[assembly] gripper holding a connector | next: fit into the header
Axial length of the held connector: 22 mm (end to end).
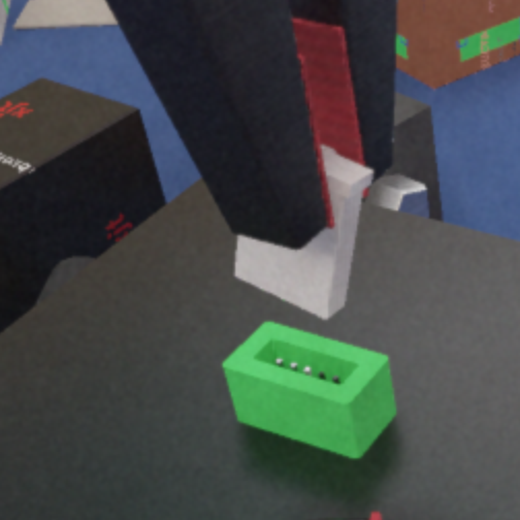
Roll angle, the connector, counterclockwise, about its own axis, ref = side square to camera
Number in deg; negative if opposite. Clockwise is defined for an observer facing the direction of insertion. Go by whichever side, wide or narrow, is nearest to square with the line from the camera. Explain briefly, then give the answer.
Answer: Across its lower end, its midline runs from (243, 269) to (336, 313)
Square to the camera, that would run from (233, 283) to (344, 299)
So it's rolled about 31° clockwise
So: -31

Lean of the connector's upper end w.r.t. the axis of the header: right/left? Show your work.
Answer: Lower end at (289, 291)
10 mm back along its center line: (297, 232)
If it were straight, that would be at (276, 233)
The difference has a component of 20.1 px right
At about 7.48 px/mm, that's 20.1 / 7.48 = 2.7 mm
Its upper end leans asin(2.7 / 10) = 16° that way, so its lower end points left
So: right

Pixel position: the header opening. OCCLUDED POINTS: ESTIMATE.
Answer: (305, 361)

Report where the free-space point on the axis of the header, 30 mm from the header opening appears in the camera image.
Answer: (268, 190)

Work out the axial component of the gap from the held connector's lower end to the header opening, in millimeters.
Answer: 13.1 mm

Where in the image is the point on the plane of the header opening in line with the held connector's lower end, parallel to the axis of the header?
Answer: (304, 361)

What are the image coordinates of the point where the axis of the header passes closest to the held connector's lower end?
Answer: (290, 291)
